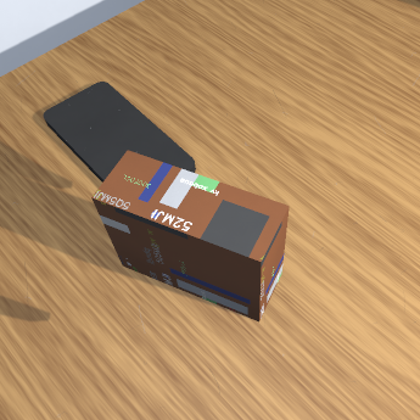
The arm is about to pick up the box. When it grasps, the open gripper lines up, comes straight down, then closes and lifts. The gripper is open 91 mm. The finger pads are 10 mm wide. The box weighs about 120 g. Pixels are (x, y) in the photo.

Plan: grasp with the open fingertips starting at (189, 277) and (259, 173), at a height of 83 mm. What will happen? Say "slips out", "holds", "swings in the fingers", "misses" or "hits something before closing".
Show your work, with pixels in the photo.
Way in: clear.
The fingers overlap it by 7 mm from their tips.
Width at the pads: 45 mm
Once gripped, the pads press on it head-on.
Weight: about 120 g
Center of mass: (196, 239), 27 mm horizontally from the middle of where it's gripped
The pads can hold that.
Answer: holds
